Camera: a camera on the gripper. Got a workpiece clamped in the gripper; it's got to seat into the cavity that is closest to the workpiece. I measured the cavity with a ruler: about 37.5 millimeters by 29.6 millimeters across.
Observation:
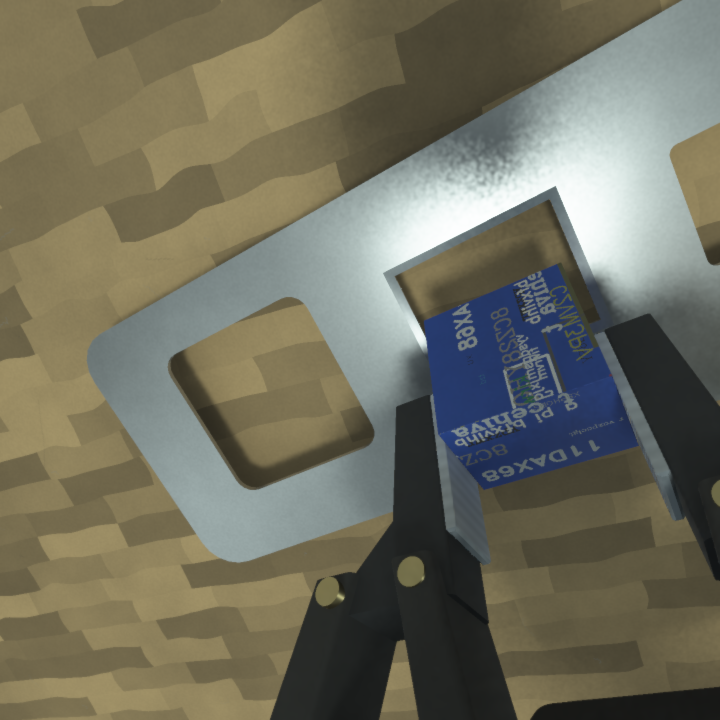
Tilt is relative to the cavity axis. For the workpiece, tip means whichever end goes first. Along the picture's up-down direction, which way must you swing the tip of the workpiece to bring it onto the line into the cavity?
Downward
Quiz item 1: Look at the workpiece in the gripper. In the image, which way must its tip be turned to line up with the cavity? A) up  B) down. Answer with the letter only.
B
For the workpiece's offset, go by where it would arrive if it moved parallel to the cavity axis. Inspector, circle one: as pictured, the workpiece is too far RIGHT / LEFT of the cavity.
Right
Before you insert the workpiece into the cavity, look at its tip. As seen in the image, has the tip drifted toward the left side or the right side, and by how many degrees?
The left side, 10 degrees
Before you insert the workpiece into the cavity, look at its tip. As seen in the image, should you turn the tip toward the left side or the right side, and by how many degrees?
The right side, 10 degrees
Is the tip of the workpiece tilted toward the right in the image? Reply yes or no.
no
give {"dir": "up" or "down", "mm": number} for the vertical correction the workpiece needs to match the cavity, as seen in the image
{"dir": "up", "mm": 4}
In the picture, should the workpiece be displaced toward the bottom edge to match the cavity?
No
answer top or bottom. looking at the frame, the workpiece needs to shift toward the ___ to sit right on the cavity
top
